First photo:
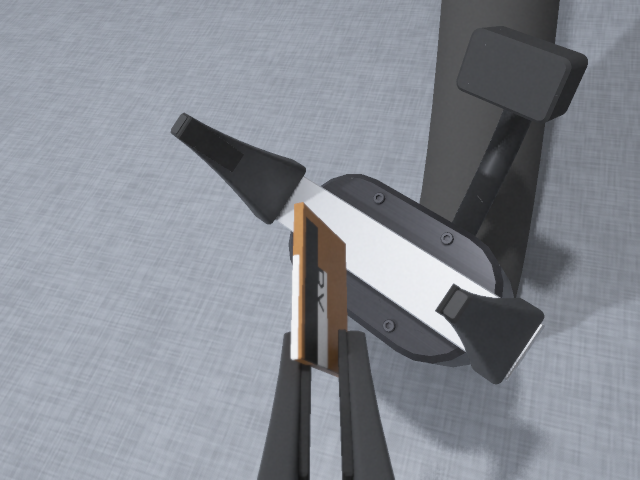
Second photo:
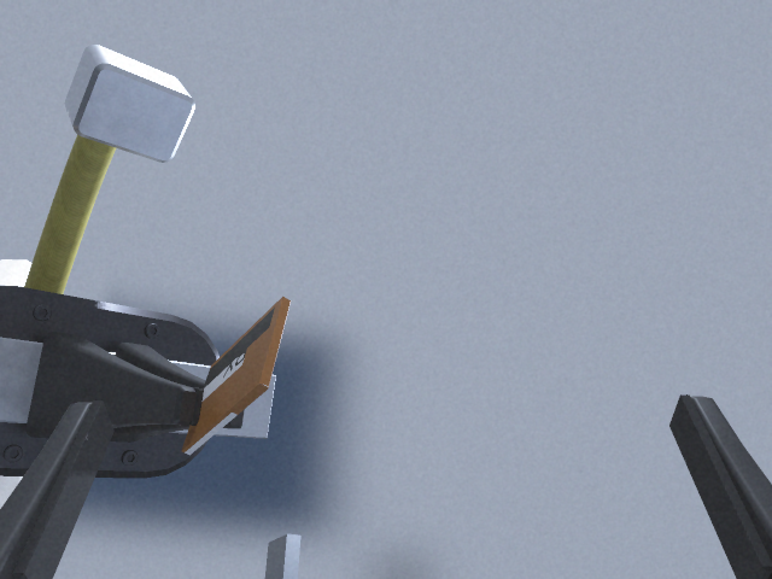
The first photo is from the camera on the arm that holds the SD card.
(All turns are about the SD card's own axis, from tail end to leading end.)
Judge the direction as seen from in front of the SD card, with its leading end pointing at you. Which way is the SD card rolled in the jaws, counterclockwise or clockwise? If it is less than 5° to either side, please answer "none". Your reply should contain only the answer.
Clockwise
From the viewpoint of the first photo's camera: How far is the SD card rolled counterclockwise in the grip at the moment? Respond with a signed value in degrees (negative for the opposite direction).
23
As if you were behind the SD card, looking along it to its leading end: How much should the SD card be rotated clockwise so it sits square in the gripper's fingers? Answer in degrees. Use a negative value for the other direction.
23
